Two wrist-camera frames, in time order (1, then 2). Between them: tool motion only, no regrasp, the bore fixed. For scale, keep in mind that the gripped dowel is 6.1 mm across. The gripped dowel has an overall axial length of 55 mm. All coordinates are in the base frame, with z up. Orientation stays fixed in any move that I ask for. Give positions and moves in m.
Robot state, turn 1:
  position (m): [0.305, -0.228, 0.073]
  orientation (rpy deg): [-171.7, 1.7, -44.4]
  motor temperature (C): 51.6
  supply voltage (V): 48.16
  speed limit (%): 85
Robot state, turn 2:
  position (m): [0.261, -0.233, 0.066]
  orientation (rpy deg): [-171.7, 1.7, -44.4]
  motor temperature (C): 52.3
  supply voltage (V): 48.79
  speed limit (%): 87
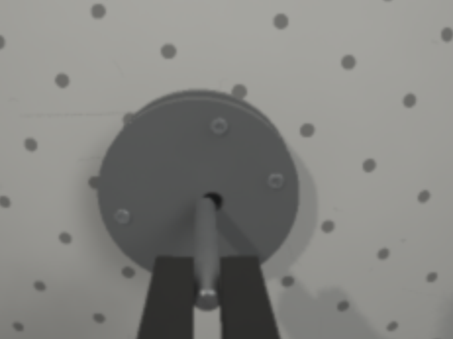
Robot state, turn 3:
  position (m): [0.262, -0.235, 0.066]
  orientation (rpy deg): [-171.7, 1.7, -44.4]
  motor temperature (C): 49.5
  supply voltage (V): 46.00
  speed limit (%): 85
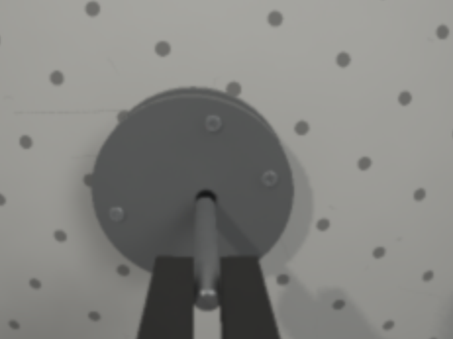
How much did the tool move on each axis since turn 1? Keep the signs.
[-0.043, -0.007, -0.007]
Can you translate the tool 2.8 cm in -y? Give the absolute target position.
[0.262, -0.263, 0.066]
